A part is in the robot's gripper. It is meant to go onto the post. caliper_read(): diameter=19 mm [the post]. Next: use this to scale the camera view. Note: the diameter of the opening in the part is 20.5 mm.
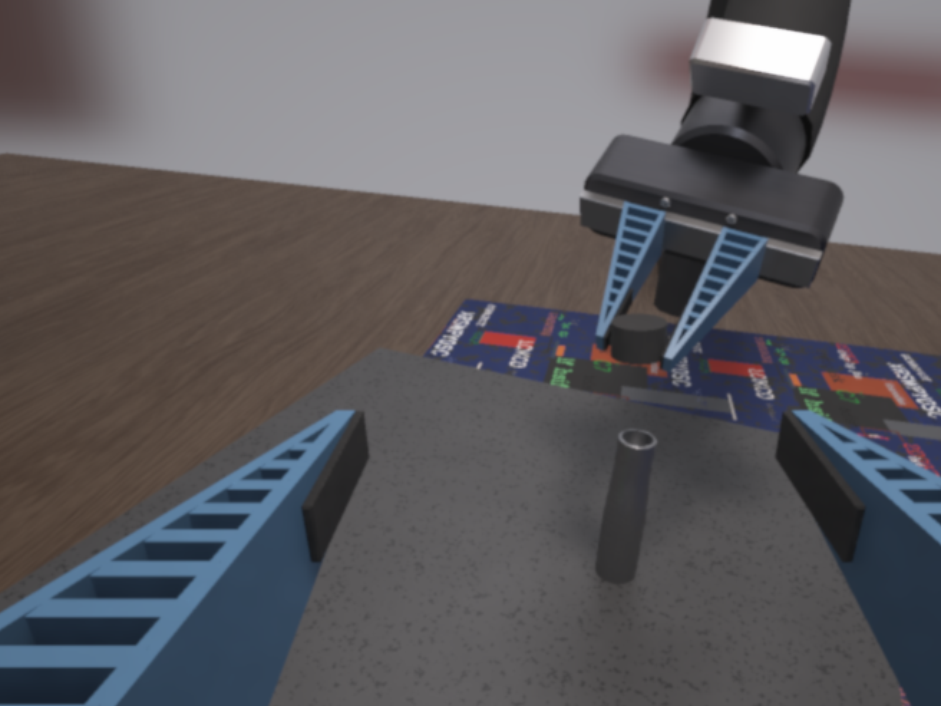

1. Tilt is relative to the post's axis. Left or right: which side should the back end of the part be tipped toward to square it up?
Right
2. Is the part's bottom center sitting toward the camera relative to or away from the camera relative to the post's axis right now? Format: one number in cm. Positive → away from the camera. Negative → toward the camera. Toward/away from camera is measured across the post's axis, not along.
0.14
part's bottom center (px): (637, 355)
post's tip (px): (637, 438)
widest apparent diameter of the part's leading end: 55 px
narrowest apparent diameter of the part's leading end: 19 px
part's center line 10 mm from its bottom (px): (638, 334)
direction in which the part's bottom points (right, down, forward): [0.02, 0.90, 0.44]
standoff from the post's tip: 4.24 cm
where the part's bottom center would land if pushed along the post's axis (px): (625, 434)
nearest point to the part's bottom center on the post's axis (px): (651, 358)
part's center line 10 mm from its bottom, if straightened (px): (640, 335)
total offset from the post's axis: 0.65 cm
